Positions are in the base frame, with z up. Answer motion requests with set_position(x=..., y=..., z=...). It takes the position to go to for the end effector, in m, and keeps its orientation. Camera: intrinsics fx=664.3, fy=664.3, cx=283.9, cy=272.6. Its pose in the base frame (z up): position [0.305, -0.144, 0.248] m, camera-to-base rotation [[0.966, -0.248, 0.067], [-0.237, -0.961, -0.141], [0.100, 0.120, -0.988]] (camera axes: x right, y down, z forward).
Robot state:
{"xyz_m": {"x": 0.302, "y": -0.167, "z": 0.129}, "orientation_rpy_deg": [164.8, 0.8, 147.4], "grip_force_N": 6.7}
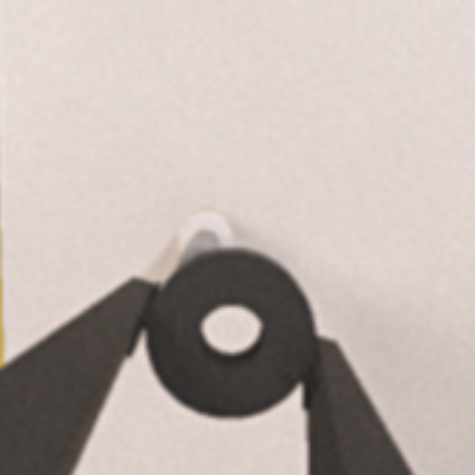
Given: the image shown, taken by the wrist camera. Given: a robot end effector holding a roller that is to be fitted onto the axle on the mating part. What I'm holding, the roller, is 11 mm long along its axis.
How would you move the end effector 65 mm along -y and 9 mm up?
set_position(x=0.302, y=-0.232, z=0.138)
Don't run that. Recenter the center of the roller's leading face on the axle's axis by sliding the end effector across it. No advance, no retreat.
set_position(x=0.299, y=-0.156, z=0.129)
